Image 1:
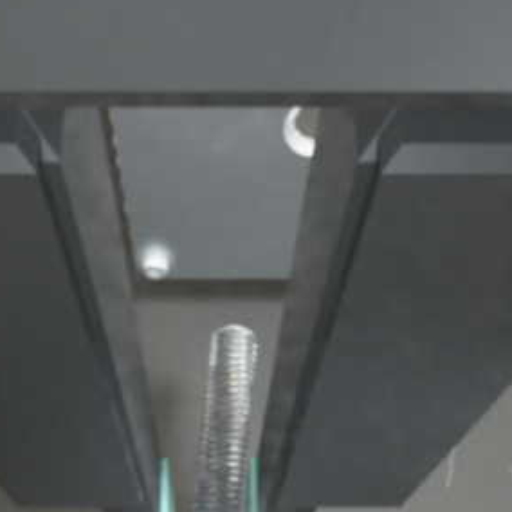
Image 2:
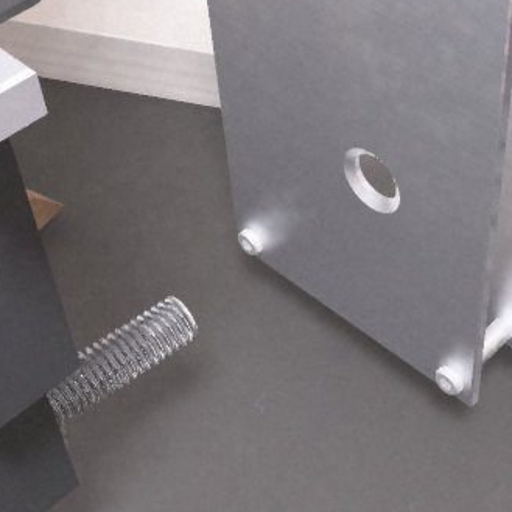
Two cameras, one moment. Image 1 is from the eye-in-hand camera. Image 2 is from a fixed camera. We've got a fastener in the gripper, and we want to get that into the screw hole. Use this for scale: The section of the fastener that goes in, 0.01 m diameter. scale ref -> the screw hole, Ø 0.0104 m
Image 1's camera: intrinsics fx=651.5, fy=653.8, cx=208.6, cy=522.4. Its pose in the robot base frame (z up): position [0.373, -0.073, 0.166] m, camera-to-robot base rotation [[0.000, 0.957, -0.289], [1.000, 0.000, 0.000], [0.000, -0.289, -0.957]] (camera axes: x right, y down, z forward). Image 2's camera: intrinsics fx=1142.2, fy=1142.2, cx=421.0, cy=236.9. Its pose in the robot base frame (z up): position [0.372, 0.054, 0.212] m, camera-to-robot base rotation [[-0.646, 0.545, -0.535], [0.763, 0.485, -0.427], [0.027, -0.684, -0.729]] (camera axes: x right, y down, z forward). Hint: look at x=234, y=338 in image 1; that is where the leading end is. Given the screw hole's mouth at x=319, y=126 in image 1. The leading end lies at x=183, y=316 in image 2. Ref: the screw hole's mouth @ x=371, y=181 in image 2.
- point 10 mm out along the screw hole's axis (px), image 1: x=321, y=166
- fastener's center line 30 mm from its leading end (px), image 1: x=221, y=465
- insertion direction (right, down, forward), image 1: [0.00, -0.96, 0.29]
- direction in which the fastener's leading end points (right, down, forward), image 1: [0.11, -0.95, 0.28]
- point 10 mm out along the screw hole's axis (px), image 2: x=334, y=209
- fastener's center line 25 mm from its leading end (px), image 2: x=70, y=389
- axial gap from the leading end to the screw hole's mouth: 35.2 mm
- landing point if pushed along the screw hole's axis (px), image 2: x=311, y=218
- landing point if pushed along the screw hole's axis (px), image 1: x=233, y=206
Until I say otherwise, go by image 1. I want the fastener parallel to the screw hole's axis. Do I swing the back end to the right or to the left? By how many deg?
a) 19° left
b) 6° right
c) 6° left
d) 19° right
b
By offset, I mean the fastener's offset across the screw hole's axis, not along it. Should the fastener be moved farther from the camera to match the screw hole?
No
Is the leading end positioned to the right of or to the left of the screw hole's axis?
left
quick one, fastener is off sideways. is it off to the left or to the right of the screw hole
to the left
